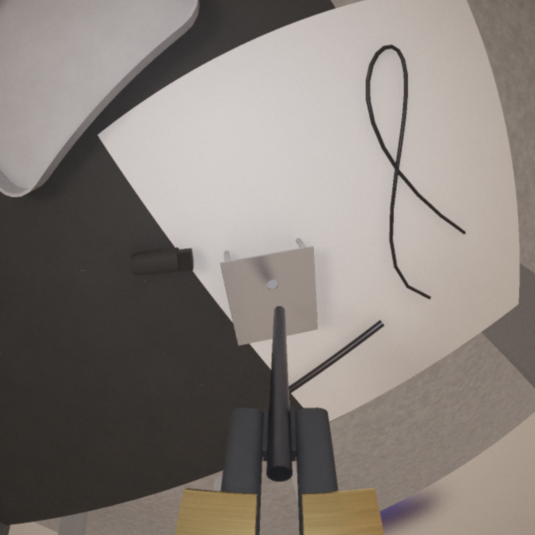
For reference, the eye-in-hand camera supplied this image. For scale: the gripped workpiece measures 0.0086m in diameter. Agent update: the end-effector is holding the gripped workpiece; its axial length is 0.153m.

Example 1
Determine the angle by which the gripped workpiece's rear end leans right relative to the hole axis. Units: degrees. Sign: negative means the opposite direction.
-6

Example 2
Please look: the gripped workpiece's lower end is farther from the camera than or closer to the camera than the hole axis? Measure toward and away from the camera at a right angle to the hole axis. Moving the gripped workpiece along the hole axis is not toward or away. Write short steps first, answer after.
Leading end at (279, 311), hole at (272, 285)
Gap along the axis ≈ 26.7 mm
Pushed straight in, it lands at (273, 293)
Its miss has a component of 8.0 px farther from the camera
Scale that way ≈ 1.04 px/mm
Offset = 8.0 / 1.04 = 7.7 mm
So: Farther

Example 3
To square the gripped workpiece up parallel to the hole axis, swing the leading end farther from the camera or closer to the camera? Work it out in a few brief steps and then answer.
If it were straight, the gripped workpiece would be seen about 36° from end-on
It's seen about 20° from end-on
Its rear end leans 36 - 20 = 16° closer to the camera, so its leading end points farther from the camera
So: Closer

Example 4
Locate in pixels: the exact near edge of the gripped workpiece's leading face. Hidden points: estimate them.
(277, 306)

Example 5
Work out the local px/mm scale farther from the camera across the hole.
1.1

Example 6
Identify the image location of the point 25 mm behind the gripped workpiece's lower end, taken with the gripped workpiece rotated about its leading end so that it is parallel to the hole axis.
(286, 331)
